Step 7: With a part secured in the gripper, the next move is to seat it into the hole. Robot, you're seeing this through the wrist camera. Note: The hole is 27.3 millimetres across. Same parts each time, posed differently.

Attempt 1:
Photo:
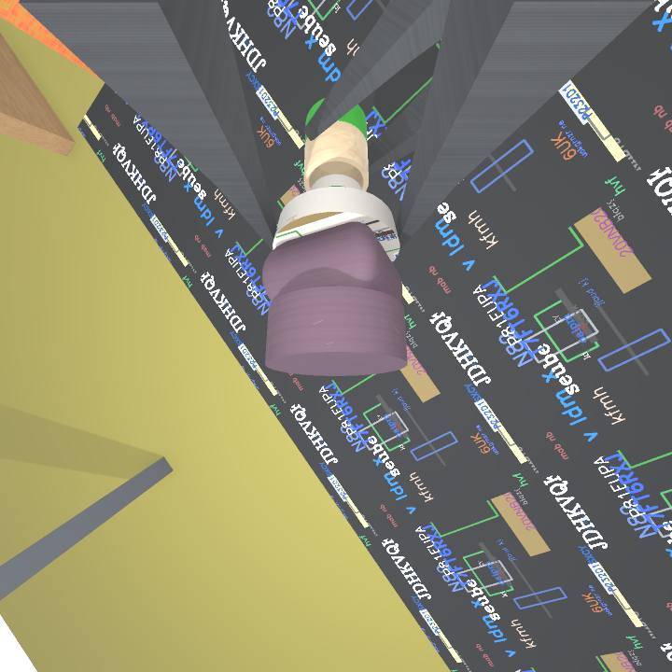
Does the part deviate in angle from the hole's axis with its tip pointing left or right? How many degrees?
0.0°
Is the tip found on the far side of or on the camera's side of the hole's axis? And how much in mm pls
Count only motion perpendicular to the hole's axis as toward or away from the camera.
0.0 mm
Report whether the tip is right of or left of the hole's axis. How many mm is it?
0.0 mm
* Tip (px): [336, 194]

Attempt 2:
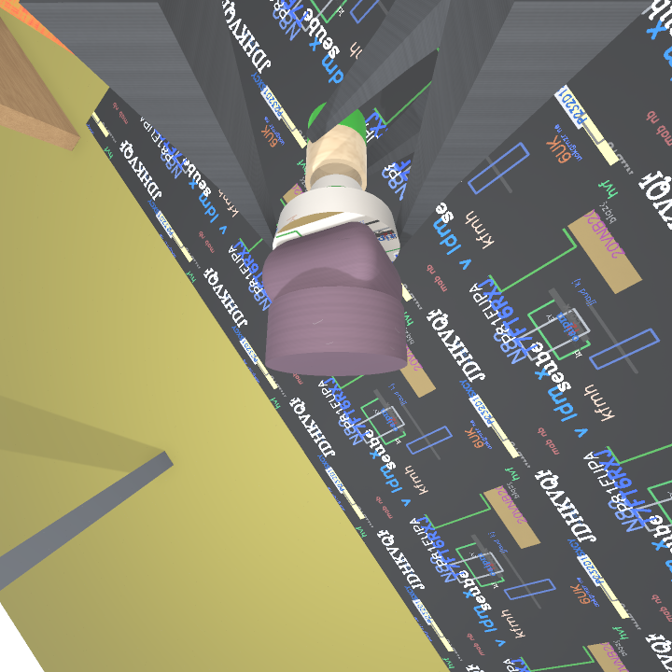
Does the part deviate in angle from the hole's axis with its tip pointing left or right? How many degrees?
Left, 0.9°
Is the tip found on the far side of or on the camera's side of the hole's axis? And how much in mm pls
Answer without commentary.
Camera's side, 6.3 mm
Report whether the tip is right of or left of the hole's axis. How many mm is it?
Right, 0.2 mm
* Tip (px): [336, 194]

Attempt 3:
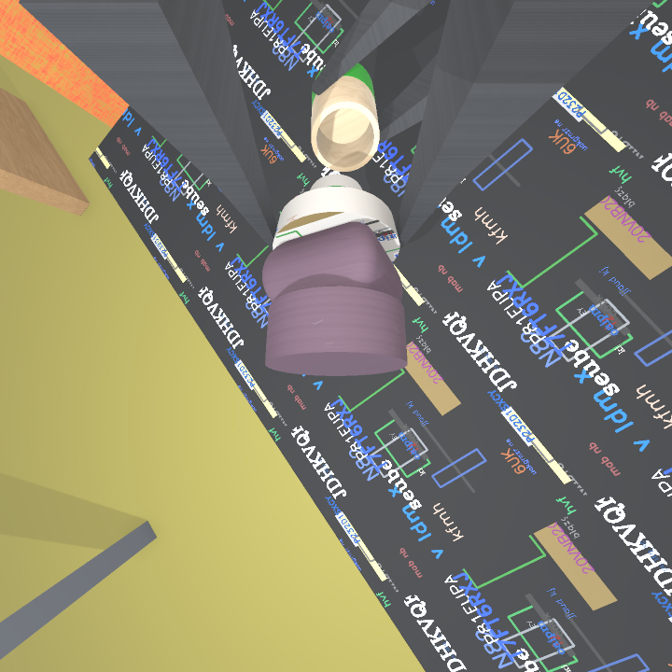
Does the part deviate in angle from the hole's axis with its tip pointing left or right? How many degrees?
Right, 1.9°
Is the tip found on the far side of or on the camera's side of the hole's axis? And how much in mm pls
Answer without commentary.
Far side, 14.8 mm
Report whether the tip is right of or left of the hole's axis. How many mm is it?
Left, 5.6 mm
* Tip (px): [336, 194]

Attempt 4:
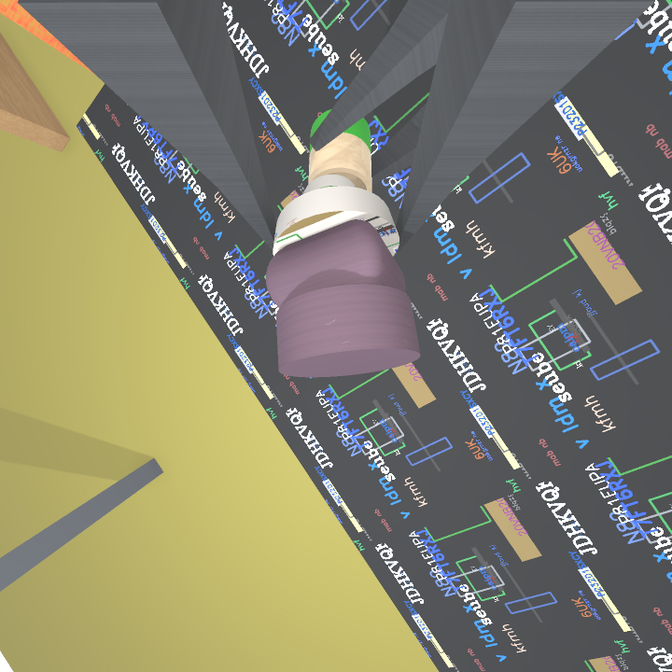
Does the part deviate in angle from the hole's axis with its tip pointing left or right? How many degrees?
Left, 6.3°
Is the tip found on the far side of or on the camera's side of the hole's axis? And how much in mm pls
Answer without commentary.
Camera's side, 3.0 mm
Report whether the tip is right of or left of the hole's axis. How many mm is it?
Left, 5.0 mm
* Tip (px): [329, 194]

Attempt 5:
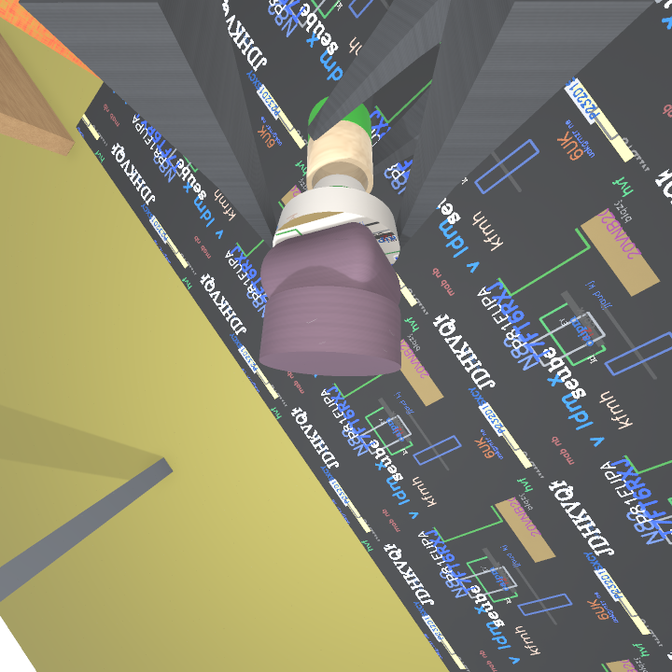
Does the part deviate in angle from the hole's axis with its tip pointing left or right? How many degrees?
Right, 2.7°
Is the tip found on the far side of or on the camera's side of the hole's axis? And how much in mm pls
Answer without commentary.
Far side, 3.3 mm
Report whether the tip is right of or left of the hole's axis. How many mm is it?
Left, 0.4 mm
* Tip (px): [339, 194]

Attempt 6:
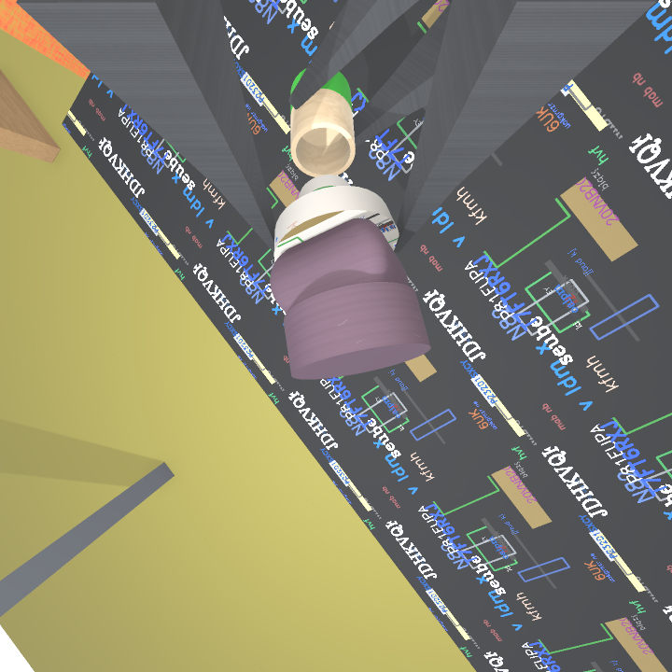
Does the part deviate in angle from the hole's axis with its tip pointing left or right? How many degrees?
Left, 8.0°
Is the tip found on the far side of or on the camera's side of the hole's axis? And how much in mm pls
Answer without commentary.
Far side, 3.2 mm
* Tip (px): [324, 195]

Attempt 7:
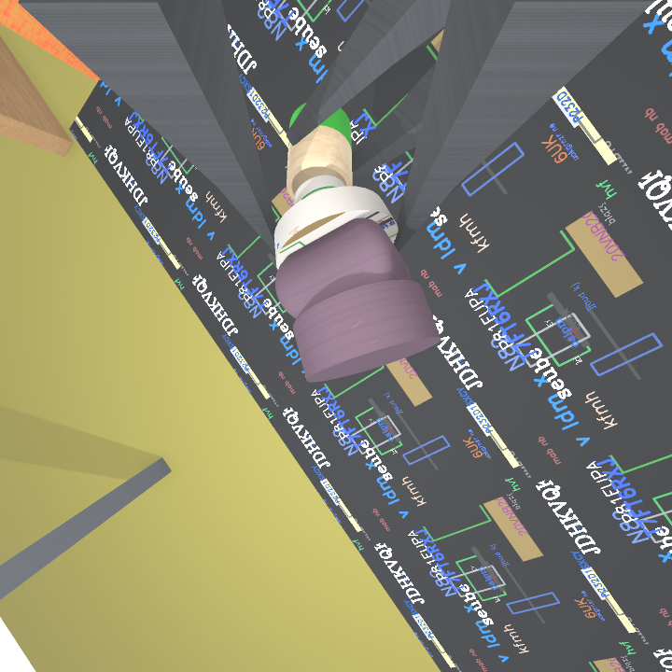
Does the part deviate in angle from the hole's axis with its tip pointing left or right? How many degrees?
Left, 16.3°
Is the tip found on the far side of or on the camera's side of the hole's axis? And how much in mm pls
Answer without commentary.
Far side, 0.3 mm
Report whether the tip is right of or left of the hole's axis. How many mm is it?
Left, 0.1 mm
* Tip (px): [319, 195]

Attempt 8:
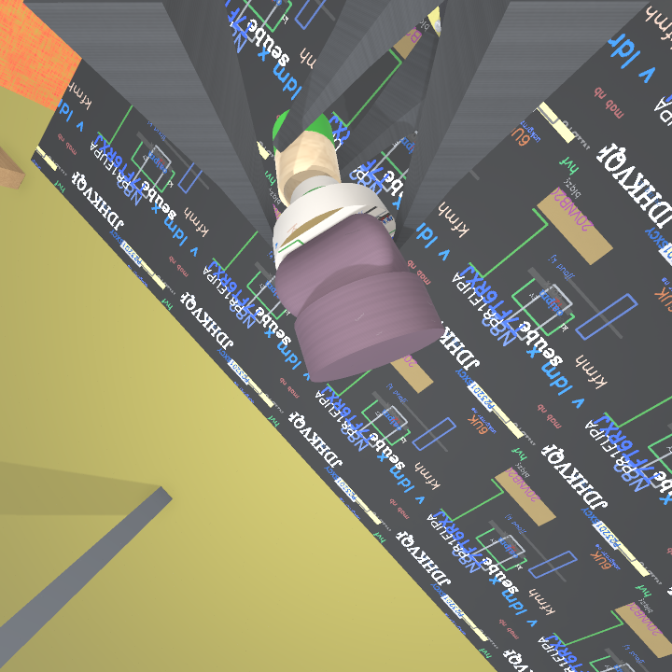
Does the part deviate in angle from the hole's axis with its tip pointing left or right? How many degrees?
Left, 10.5°
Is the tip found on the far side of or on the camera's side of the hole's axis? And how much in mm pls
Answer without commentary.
Camera's side, 2.8 mm
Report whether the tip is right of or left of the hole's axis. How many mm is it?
Right, 2.2 mm
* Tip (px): [315, 196]
